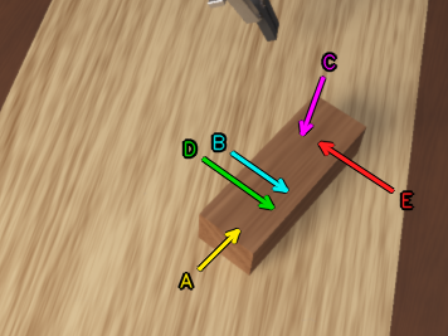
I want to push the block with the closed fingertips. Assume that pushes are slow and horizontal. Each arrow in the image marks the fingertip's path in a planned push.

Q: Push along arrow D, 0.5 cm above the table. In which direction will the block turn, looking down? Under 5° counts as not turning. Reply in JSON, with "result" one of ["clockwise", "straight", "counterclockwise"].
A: {"result": "counterclockwise"}
